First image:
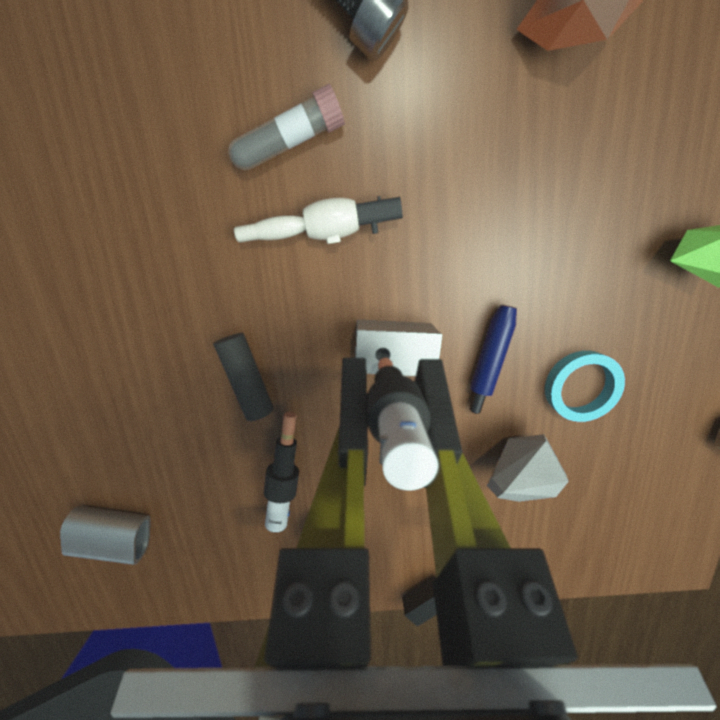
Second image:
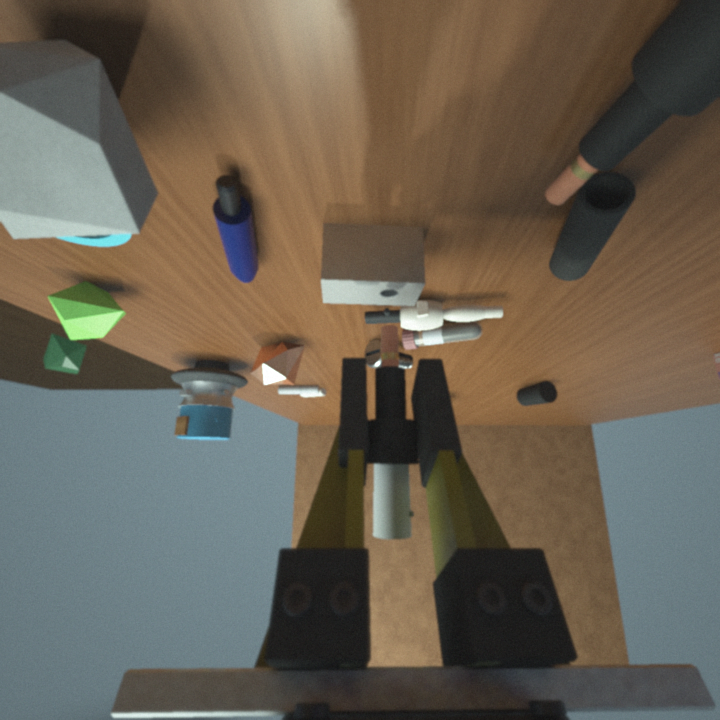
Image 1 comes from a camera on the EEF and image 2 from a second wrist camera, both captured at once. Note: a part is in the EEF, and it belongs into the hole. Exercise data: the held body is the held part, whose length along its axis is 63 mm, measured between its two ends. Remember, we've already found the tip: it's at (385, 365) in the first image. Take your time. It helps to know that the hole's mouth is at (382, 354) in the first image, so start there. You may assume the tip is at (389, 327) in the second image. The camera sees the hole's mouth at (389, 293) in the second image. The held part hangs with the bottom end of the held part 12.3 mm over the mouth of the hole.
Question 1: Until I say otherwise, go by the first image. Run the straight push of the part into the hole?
Yes. It's lined up and straight, so push it straight in.
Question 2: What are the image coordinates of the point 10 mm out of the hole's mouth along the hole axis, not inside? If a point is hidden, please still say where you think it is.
(384, 363)
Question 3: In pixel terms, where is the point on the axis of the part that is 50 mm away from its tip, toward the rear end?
(402, 435)
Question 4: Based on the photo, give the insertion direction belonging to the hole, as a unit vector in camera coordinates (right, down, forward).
[-0.02, -0.32, 0.95]
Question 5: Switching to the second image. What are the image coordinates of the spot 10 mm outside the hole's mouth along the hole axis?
(389, 321)
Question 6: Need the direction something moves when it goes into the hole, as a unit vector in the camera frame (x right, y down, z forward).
[0.01, -0.96, 0.26]
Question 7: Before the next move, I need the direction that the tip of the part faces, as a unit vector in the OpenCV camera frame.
[0.01, -0.96, 0.26]
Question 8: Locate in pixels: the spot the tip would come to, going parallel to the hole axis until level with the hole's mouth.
(389, 293)
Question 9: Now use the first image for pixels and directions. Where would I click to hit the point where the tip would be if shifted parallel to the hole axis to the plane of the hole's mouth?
(382, 354)
